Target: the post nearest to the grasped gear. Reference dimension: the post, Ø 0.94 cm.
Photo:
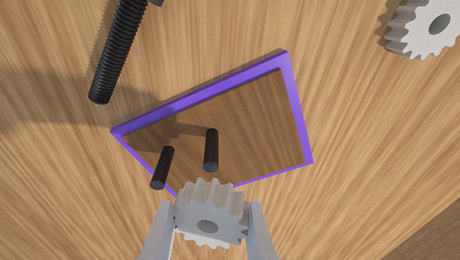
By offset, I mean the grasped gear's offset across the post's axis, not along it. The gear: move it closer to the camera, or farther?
Closer

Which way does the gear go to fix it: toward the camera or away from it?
Toward the camera, 2 mm.

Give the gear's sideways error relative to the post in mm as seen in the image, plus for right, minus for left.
+2 mm

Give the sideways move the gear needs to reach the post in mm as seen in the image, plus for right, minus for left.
-2 mm

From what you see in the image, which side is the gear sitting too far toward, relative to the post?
The right

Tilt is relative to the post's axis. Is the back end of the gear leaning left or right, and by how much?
Left, 10.8°

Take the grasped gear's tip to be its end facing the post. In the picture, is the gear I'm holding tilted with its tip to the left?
No

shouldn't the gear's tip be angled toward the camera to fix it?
yes

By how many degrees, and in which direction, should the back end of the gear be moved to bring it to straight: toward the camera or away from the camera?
3.2°, away from the camera
